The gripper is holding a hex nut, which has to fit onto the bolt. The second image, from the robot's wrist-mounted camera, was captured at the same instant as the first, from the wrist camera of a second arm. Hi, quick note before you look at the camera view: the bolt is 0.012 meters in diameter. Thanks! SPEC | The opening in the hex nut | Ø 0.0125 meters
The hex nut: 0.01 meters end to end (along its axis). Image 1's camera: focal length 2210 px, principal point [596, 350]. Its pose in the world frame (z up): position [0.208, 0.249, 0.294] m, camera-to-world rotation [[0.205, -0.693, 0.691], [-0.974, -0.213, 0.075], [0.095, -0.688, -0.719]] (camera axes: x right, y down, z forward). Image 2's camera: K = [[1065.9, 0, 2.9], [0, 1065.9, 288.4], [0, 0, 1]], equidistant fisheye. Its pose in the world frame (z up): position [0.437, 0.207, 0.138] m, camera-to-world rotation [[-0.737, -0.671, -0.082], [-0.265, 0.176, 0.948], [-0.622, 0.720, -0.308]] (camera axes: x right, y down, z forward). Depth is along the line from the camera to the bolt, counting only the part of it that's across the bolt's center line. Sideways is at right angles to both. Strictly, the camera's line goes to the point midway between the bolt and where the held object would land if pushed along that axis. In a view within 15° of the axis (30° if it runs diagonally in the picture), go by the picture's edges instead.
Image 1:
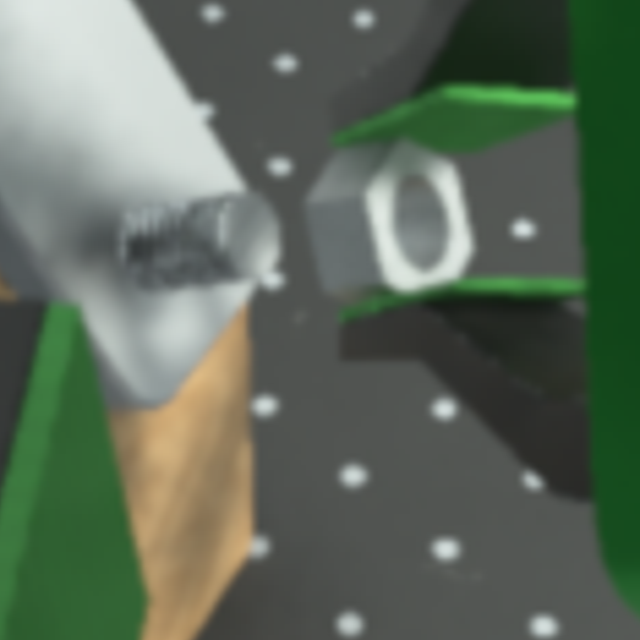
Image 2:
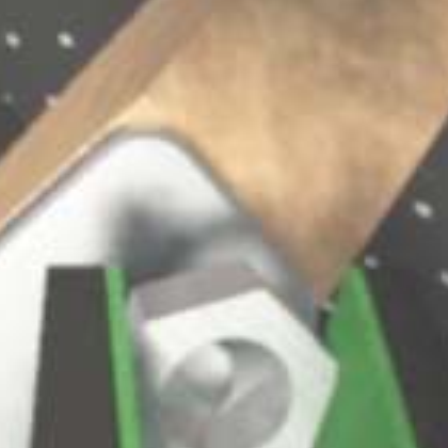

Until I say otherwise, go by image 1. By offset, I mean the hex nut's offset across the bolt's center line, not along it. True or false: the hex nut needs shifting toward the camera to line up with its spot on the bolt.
True
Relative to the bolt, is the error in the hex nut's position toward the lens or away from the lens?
Away from the lens
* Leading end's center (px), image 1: [357, 232]
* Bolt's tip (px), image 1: [252, 235]
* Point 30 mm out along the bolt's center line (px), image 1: [439, 207]
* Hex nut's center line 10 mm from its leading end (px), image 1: [419, 223]
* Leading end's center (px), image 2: [208, 358]
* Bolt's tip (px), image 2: [184, 381]
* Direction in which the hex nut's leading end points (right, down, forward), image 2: [0.00, -0.32, 0.95]
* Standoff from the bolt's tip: 11.3 mm
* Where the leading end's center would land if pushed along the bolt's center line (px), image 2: [190, 319]
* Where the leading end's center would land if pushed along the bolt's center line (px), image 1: [290, 242]
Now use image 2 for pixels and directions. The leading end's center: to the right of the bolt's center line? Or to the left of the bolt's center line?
Right
